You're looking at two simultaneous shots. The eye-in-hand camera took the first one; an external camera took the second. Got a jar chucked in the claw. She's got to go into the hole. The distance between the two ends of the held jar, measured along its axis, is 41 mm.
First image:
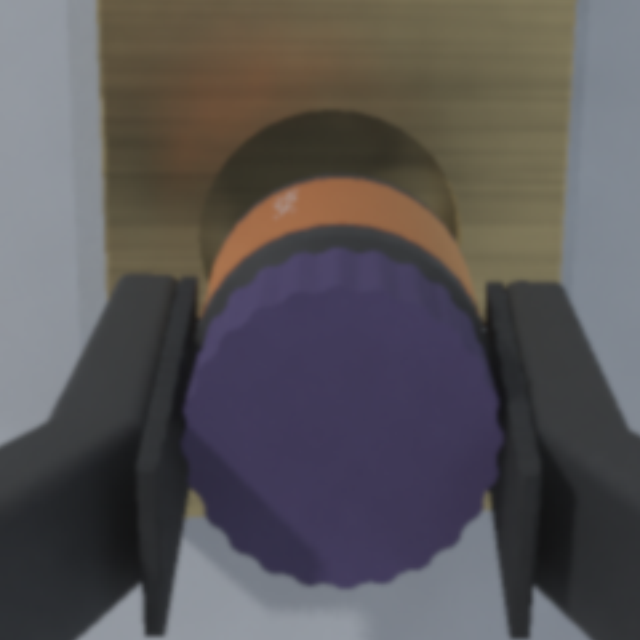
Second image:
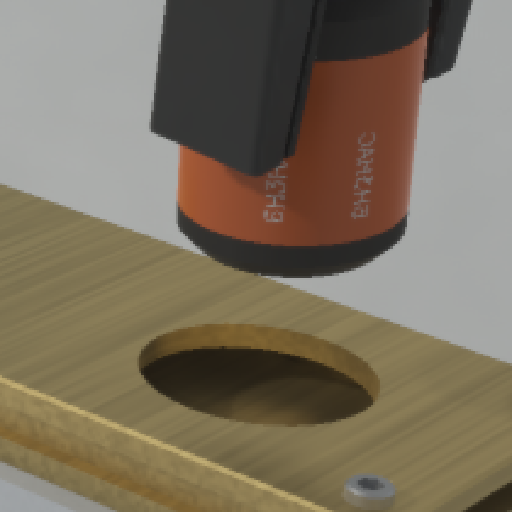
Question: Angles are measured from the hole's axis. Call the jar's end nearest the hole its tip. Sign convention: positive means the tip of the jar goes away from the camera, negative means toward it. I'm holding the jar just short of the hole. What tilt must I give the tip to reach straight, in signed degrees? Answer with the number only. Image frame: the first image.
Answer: -3
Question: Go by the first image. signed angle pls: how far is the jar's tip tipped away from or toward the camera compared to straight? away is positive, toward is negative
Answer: +3°
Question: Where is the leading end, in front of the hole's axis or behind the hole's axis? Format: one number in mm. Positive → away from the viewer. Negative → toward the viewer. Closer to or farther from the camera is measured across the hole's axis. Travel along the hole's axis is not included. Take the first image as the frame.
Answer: 1.2
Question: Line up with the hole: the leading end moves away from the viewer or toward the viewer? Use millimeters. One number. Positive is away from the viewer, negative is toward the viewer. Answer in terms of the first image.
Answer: -1.2
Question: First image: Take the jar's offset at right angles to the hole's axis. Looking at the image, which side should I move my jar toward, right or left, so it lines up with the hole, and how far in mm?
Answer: Right, 0.8 mm
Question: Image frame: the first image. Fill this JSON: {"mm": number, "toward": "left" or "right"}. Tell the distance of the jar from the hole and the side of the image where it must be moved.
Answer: {"mm": 0.8, "toward": "right"}
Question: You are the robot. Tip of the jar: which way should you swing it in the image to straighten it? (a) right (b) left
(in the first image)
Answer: b
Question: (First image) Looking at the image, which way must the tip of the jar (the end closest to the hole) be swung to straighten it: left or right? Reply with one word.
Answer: left
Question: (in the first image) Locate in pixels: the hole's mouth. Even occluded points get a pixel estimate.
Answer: (331, 240)
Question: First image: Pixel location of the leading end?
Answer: (340, 298)
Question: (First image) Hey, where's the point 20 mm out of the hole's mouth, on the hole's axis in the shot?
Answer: (349, 296)
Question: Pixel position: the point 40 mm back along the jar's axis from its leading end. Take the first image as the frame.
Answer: (342, 436)
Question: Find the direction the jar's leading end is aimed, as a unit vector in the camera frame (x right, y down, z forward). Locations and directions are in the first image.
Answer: [-0.05, -0.32, 0.94]
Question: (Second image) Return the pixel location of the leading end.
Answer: (289, 237)
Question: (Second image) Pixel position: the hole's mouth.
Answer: (258, 372)
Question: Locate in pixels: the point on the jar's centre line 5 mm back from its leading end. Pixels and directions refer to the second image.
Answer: (292, 192)
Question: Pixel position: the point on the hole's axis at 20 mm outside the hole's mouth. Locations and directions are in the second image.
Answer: (285, 196)
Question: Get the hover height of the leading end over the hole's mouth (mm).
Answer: 16.0 mm
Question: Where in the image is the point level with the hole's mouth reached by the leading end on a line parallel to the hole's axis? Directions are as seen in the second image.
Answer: (267, 377)
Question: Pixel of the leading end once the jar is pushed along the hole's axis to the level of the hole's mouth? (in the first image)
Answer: (327, 253)
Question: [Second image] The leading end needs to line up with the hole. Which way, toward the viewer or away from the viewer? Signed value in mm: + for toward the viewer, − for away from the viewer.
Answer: -1.0
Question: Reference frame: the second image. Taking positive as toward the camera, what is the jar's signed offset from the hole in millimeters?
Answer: +1.0 mm
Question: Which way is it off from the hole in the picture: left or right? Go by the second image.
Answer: Right
